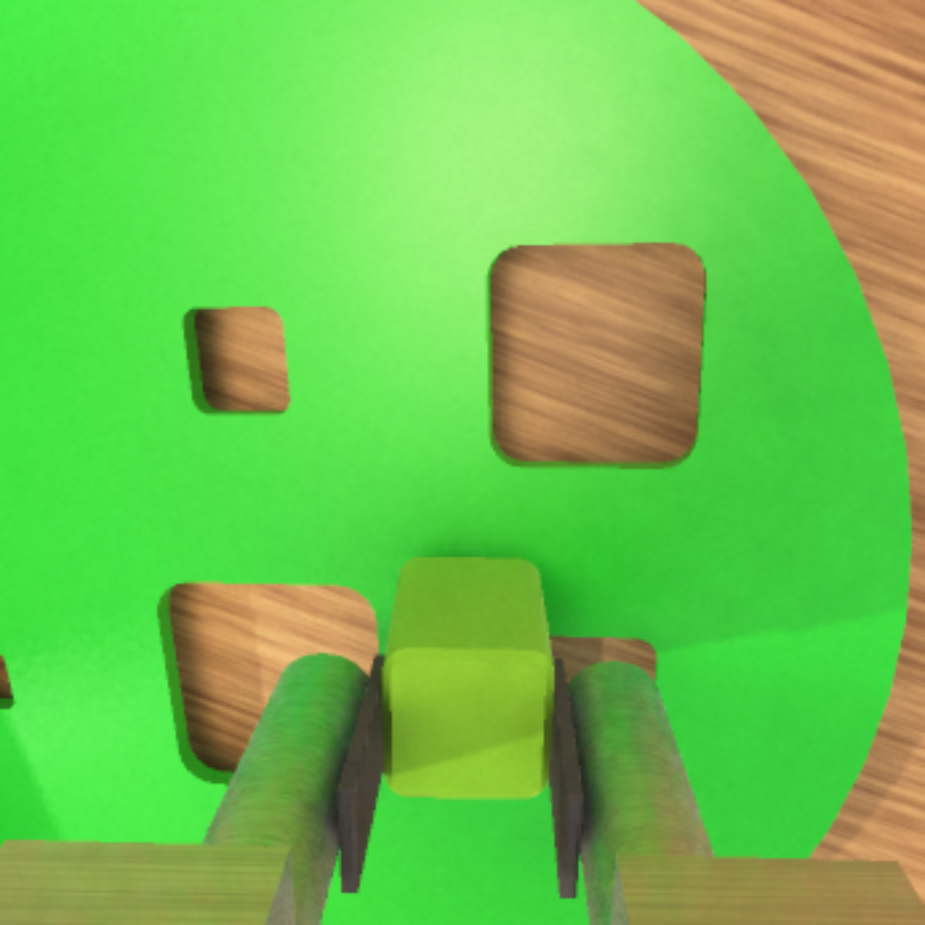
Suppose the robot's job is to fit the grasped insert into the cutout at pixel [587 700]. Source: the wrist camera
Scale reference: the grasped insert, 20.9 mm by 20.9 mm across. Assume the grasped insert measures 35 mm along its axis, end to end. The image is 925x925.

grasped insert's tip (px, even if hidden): [468, 620]
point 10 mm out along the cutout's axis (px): [584, 726]
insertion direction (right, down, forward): [0.12, -0.41, 0.90]
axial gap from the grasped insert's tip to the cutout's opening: 3.6 mm
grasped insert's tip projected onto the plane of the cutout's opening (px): [472, 613]
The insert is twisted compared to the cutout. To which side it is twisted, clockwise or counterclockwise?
Clockwise
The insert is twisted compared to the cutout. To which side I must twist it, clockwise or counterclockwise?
Counterclockwise
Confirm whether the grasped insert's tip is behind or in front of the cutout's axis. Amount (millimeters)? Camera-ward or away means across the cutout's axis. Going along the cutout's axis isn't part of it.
in front, 9.2 mm
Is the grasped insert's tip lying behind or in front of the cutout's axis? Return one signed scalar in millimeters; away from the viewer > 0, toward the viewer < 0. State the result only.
-9.2
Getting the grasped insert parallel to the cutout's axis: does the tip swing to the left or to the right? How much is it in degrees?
right, 9°
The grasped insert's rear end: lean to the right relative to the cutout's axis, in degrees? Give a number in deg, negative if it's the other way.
9
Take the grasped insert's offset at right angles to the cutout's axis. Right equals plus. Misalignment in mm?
-20.9 mm
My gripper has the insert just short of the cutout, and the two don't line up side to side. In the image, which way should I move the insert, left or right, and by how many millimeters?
Right, 20.9 mm
